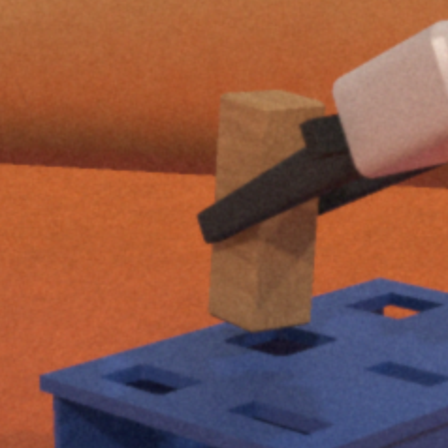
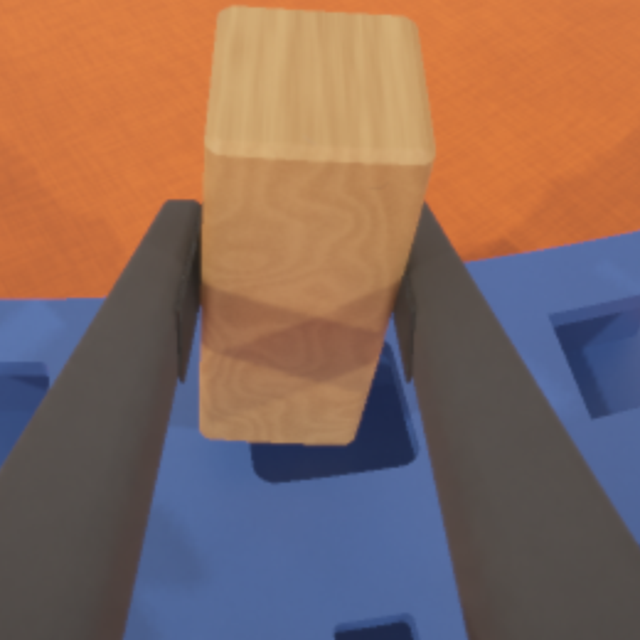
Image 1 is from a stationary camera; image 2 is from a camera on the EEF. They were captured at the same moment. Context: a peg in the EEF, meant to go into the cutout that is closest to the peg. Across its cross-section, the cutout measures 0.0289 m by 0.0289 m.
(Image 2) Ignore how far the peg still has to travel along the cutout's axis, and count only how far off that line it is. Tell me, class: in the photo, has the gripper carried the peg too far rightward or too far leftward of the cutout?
It has carried it too far leftward.
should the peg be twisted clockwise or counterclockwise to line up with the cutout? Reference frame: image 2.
counterclockwise
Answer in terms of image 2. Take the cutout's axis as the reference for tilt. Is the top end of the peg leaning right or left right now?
Right
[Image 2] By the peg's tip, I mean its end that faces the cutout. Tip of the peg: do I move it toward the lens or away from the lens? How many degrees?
Toward the lens, 2.6°
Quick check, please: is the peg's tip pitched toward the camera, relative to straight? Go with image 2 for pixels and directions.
No
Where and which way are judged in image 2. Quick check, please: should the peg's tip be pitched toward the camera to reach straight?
Yes
